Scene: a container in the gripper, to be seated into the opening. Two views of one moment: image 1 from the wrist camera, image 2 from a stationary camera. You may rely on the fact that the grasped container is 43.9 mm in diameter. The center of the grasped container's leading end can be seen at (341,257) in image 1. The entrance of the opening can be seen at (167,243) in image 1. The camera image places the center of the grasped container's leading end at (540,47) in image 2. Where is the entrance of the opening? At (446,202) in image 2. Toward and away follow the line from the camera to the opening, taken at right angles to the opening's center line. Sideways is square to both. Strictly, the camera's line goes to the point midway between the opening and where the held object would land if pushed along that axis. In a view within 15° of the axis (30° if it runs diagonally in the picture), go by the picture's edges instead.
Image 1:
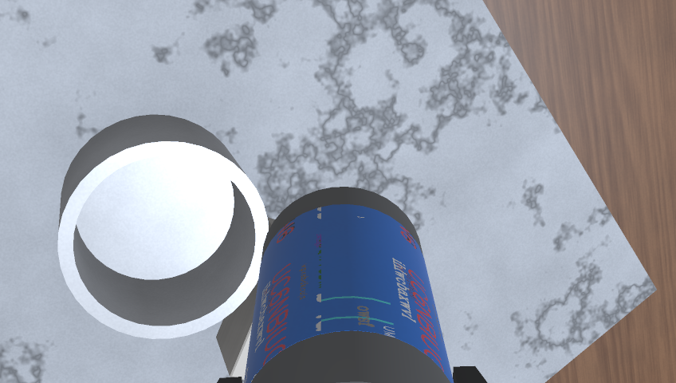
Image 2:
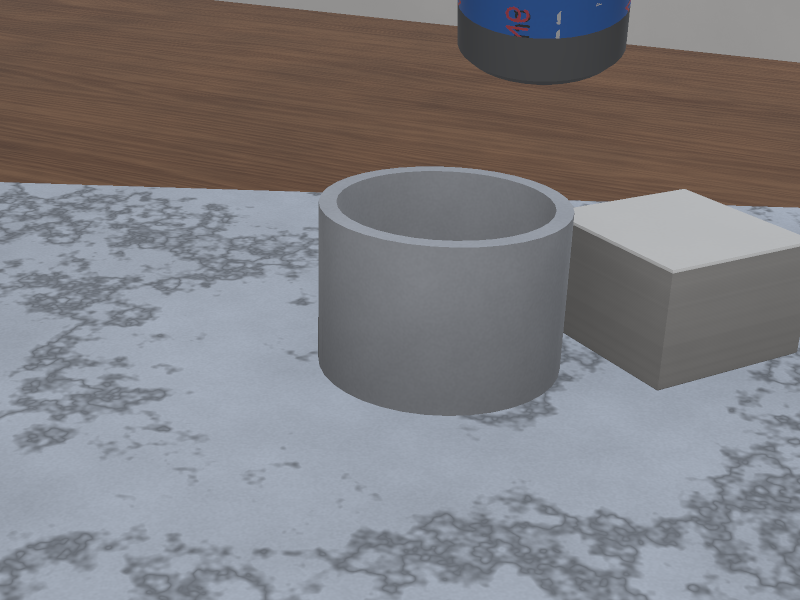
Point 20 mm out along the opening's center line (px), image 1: (173,266)
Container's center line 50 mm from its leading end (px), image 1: (346,360)
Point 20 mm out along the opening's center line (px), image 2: (450,122)
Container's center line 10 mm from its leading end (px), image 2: (542,12)
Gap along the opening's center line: 31 mm
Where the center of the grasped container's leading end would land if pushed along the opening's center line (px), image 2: (532,162)
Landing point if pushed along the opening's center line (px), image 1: (313,223)
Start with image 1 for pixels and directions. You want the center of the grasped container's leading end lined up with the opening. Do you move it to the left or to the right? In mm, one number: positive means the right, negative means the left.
-41
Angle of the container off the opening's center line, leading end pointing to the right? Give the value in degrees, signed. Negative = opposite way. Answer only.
+17
